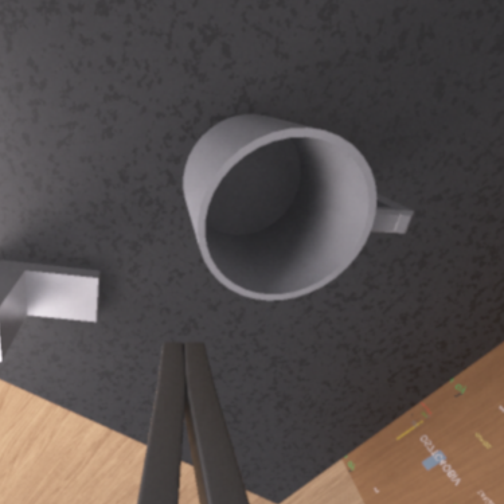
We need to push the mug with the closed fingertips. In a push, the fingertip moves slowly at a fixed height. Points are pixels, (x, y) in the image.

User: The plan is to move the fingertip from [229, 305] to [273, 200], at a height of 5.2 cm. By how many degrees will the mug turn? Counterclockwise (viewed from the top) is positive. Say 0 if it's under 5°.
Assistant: 0
